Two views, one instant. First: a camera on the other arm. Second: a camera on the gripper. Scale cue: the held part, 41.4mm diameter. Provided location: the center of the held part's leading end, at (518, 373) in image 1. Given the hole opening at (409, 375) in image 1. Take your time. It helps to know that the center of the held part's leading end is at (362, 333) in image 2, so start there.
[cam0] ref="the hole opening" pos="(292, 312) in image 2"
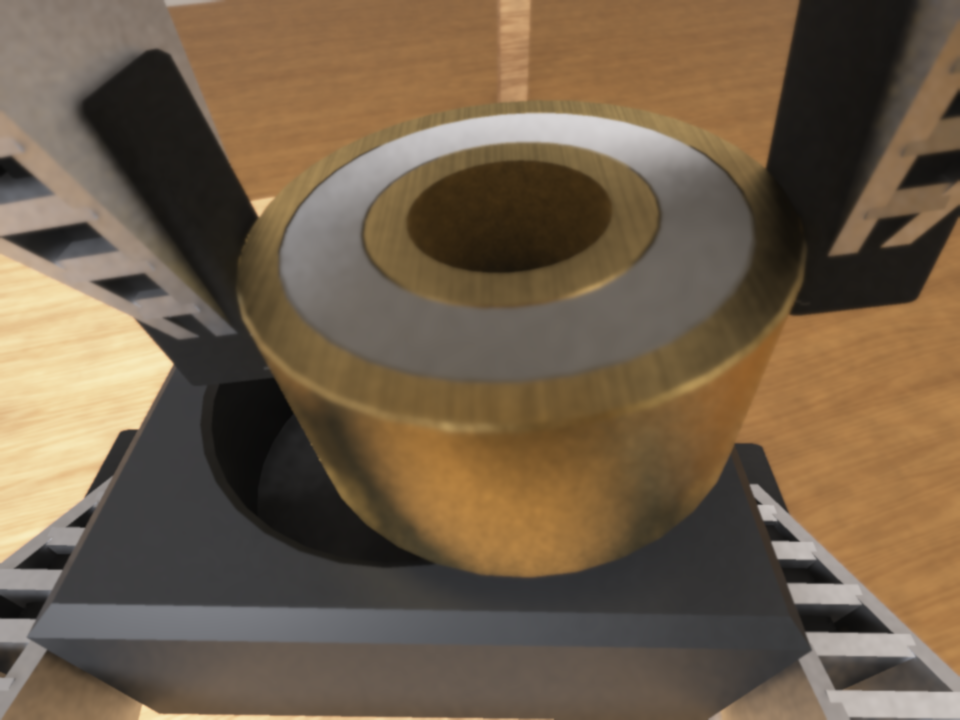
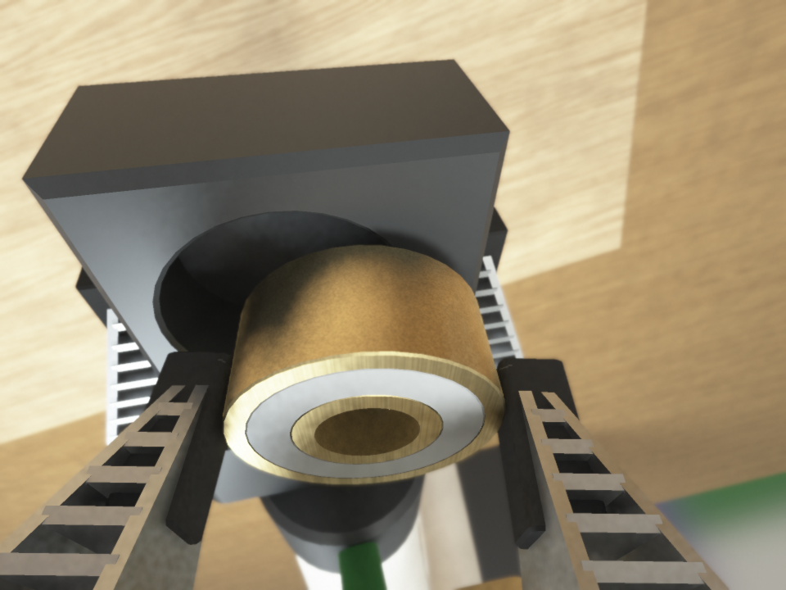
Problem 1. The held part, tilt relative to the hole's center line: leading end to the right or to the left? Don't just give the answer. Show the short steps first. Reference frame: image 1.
Leading end at (518, 373)
10 mm back along its center line: (513, 297)
If it were straight, that would be at (527, 297)
The difference has a component of 13.9 px to the left
At about 11.3 px/mm, that's 13.9 / 11.3 = 1.2 mm
Its tail end leans asin(1.2 / 10) = 7° that way, so its leading end points to the right
Answer: Right
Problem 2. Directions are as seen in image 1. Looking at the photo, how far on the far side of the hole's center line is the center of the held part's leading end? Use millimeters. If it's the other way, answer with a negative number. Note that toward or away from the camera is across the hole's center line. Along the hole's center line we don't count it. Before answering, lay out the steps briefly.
Image 1: leading end at (518, 373), hole at (409, 375)
Image 2: leading end at (362, 333), hole at (292, 312)
Let g be the gap along the axis, d the offset away from image 1's camera, and s the offset to the right in image 1
s ≈ 11.5 mm
In image 1 it looks -0.9 mm out along the axis: 0.67 g + 0.73 d - 0.1 s = -0.9
In image 2 it looks 4.6 mm out along the axis: 0.75 g - 0.65 d - 0.08 s = 4.6
Solving: g = 4.3 mm, d = -3.6 mm
Answer: -3.6
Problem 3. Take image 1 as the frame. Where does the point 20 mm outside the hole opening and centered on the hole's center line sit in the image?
(394, 216)
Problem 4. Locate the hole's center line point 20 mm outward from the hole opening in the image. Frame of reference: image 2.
(300, 416)
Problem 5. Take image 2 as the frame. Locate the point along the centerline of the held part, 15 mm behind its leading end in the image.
(366, 410)
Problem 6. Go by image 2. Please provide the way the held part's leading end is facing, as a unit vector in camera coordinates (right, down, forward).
[-0.08, -0.74, 0.67]
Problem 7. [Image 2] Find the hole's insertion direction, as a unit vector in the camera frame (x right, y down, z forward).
[-0.21, -0.72, 0.66]
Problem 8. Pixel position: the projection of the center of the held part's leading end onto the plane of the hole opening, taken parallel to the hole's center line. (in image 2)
(359, 314)
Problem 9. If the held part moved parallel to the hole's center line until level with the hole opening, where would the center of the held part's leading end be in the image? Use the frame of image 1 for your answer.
(514, 400)
